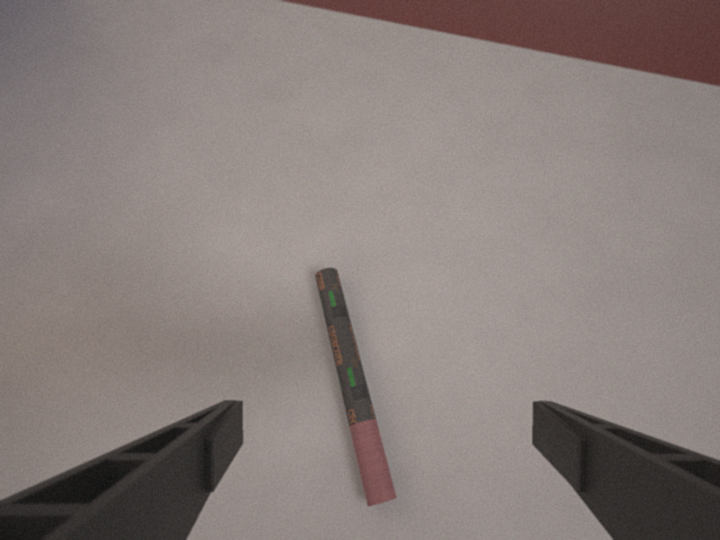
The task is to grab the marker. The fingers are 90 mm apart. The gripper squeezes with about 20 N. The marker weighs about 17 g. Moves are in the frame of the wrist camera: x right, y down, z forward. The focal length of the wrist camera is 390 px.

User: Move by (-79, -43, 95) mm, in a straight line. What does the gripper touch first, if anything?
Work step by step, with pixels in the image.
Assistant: Path of the gripper's tip: (388, 422) to (232, 278)
Height above the table: 117 mm to 53 mm
Nothing is in the way.
Answer: Nothing

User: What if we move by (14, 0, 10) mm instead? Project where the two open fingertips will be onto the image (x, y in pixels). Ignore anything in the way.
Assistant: (294, 410) and (560, 410)

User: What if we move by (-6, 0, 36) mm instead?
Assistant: (255, 386) and (477, 387)

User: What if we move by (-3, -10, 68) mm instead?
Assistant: (279, 346) and (464, 347)

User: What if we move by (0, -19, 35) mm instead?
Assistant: (269, 340) and (493, 341)

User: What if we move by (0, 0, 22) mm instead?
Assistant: (261, 398) and (505, 399)

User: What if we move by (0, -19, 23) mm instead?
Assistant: (261, 347) and (504, 348)
